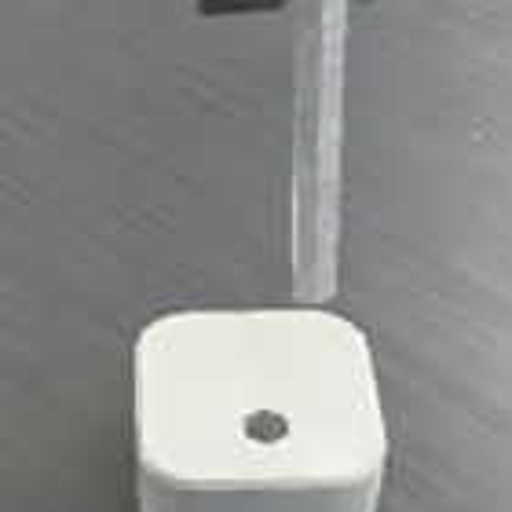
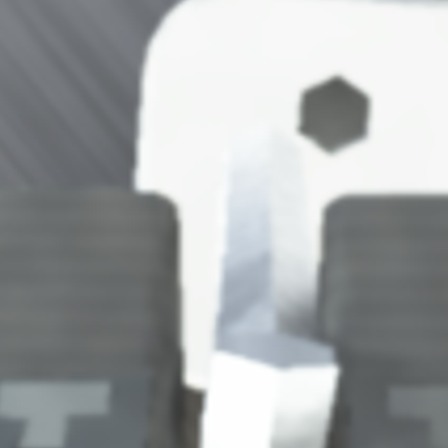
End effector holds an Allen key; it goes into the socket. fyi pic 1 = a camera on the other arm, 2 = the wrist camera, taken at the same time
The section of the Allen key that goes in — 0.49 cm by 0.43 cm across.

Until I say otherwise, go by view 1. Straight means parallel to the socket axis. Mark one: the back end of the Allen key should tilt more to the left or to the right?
right
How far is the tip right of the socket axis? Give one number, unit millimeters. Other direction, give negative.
3.7
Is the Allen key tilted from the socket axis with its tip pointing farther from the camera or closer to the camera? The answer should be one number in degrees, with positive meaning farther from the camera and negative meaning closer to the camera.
-6
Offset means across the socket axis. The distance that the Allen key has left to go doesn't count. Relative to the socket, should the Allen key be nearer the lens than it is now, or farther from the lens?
Nearer
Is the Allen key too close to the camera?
No.
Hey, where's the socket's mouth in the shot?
(265, 426)
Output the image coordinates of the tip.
(313, 292)
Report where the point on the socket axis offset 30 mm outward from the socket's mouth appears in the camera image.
(283, 207)
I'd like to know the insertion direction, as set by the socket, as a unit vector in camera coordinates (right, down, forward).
[0.01, 0.68, 0.73]
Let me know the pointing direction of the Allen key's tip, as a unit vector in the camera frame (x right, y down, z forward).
[0.06, 0.76, 0.65]
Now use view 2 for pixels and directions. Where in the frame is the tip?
(262, 161)
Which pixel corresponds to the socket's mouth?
(334, 115)
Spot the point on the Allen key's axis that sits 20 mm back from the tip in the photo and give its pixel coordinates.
(263, 242)
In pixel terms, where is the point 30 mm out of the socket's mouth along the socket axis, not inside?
(334, 149)
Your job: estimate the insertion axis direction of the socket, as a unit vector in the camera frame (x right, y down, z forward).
[0.04, -0.16, 0.99]
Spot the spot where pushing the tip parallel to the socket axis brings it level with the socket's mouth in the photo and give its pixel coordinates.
(271, 140)
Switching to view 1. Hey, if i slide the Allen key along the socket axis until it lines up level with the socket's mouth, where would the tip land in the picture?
(300, 412)
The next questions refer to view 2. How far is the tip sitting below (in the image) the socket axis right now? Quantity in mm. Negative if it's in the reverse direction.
1.7
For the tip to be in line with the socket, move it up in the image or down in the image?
up
